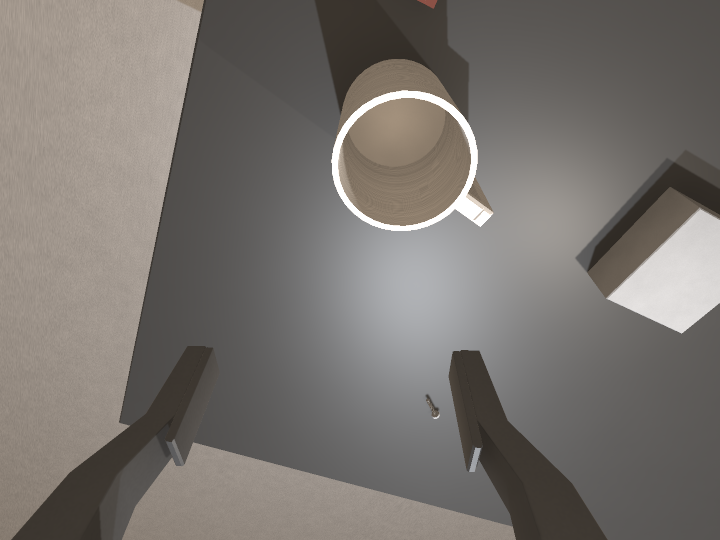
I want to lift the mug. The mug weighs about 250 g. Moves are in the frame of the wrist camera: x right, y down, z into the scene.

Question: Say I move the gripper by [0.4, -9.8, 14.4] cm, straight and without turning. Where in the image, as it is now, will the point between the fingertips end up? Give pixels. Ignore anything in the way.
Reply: [353, 157]

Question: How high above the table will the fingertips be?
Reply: 6.5 cm

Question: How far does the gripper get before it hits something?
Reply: All the way

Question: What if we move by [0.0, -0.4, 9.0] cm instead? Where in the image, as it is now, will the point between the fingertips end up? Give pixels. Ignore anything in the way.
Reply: [344, 315]

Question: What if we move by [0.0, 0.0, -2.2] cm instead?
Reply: [327, 380]
